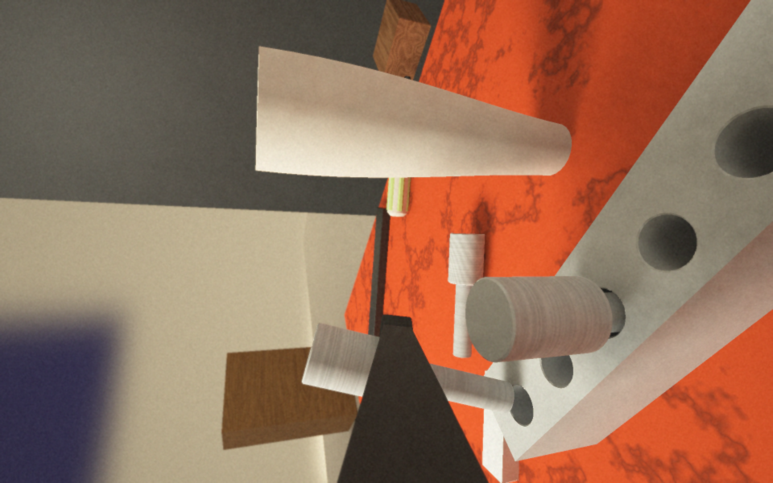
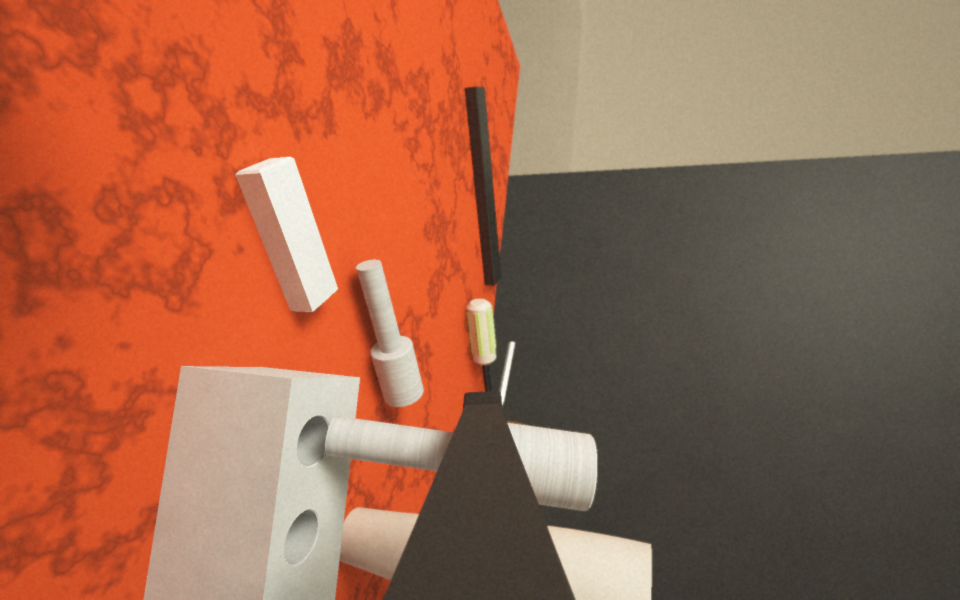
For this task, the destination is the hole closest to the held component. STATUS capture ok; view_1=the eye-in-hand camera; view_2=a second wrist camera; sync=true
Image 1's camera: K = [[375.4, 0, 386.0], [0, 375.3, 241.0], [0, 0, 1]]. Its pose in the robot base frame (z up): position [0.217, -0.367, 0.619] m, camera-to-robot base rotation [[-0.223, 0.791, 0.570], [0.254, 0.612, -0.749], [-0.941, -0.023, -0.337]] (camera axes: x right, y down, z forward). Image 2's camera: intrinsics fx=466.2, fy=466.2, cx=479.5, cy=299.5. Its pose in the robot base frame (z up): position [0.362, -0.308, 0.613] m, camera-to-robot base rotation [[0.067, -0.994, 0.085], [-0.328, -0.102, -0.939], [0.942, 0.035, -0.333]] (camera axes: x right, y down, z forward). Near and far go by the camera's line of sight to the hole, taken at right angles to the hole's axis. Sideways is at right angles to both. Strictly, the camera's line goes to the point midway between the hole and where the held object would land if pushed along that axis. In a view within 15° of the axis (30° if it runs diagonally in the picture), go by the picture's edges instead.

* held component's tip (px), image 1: (506, 397)
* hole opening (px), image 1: (519, 404)
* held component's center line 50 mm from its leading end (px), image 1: (376, 367)
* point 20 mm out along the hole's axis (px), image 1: (471, 412)
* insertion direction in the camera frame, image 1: [0.94, 0.02, 0.34]
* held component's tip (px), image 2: (332, 435)
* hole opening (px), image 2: (314, 441)
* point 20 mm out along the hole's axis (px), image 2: (376, 451)
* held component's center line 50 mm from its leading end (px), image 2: (505, 460)
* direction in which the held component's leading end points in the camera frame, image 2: [-0.99, -0.13, 0.03]
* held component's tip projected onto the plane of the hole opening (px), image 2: (324, 434)
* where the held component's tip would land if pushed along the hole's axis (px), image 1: (512, 396)
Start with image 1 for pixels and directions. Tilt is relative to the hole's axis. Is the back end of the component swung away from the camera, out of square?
Yes
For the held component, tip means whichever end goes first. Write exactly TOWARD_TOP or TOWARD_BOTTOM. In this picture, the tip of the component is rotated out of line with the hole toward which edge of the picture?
TOWARD_BOTTOM
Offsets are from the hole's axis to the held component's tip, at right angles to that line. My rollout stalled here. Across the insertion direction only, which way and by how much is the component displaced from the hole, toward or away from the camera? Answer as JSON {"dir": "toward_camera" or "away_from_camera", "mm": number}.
{"dir": "away_from_camera", "mm": 2.9}
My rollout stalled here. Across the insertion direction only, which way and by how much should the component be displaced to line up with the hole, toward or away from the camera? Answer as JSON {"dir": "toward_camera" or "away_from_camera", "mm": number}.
{"dir": "toward_camera", "mm": 2.9}
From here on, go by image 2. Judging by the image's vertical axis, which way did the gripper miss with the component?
Up
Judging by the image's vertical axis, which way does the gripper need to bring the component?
Down
